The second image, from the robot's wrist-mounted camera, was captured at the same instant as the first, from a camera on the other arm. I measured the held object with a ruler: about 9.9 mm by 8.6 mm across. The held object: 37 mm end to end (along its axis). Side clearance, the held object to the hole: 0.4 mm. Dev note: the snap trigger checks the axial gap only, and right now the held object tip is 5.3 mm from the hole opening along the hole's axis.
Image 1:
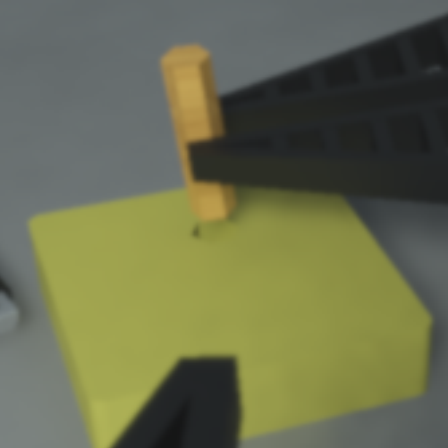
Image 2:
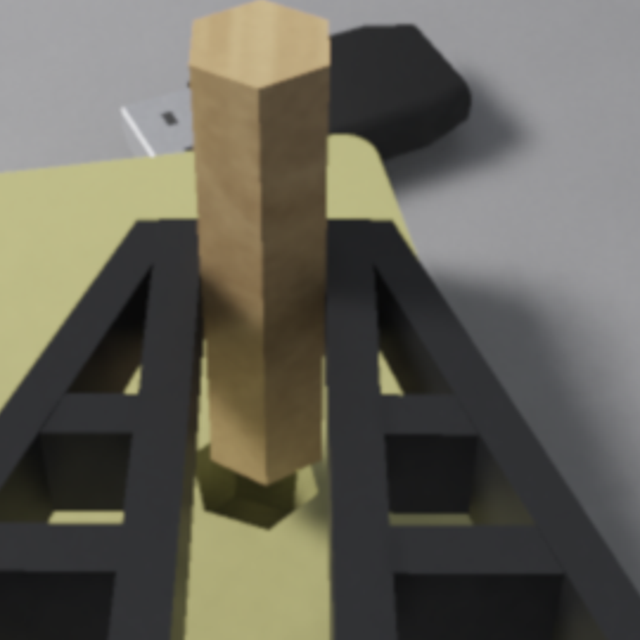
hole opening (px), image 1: [215, 230]
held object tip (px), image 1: [213, 208]
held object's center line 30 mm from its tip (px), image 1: [191, 87]
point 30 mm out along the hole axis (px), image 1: [206, 106]
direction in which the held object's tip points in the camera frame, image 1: [0.08, 0.73, 0.68]
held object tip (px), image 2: [267, 435]
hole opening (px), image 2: [254, 473]
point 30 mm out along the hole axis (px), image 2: [277, 218]
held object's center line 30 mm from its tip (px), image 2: [261, 130]
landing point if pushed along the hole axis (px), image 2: [263, 473]
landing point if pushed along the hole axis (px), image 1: [215, 228]
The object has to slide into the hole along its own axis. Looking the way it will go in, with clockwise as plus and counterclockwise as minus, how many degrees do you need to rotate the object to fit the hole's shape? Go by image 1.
-13.8°
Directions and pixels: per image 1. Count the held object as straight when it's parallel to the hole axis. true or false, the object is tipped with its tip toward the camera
false
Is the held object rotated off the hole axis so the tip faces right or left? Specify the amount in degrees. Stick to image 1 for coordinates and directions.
right, 5.4°
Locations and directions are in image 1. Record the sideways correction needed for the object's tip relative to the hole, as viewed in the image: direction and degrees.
Left, 5.4°
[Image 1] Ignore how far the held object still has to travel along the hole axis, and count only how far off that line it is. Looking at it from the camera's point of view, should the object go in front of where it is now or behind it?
front
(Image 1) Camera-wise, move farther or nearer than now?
Nearer
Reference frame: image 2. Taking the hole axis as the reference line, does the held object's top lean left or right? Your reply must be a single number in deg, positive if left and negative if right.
4.4
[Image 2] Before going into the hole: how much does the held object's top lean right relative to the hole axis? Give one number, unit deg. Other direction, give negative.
-4.4
